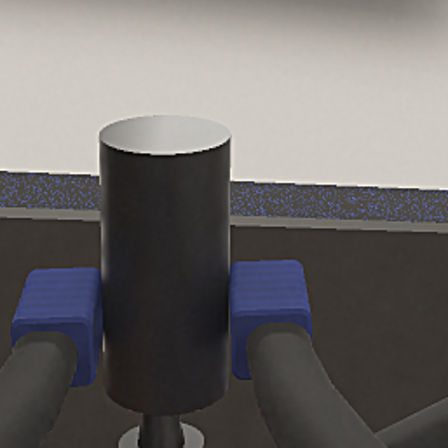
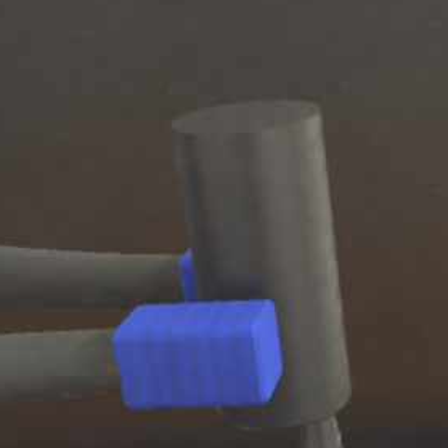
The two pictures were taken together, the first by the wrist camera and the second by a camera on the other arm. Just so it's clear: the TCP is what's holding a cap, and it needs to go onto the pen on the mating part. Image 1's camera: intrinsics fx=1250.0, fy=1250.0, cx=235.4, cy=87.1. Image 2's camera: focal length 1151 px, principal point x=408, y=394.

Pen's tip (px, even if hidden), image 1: x=158, y=389
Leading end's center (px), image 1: x=166, y=384
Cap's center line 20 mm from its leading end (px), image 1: x=165, y=245
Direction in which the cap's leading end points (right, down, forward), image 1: [-0.01, 0.97, 0.26]
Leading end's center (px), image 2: x=284, y=399
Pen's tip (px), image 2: x=318, y=413
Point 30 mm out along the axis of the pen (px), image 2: x=299, y=178
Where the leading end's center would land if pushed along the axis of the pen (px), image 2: x=286, y=418
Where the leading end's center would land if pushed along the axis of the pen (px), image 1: x=167, y=402
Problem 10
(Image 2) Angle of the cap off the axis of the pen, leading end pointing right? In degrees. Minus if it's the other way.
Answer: 2
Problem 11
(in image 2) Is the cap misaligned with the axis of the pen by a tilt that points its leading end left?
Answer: No
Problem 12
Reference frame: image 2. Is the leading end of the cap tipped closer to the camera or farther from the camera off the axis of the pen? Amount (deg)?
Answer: 2° farther
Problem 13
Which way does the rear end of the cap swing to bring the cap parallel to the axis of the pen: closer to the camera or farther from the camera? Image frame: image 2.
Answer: Farther
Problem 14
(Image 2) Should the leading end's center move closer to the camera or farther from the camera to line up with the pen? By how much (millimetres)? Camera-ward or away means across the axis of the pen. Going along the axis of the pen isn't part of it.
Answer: 0.5 mm farther
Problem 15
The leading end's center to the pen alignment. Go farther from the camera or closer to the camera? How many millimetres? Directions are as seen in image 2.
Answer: 0.5 mm farther
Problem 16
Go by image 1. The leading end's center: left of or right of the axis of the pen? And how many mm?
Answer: 1.1 mm right
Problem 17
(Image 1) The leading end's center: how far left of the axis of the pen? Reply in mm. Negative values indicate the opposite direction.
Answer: -1.1
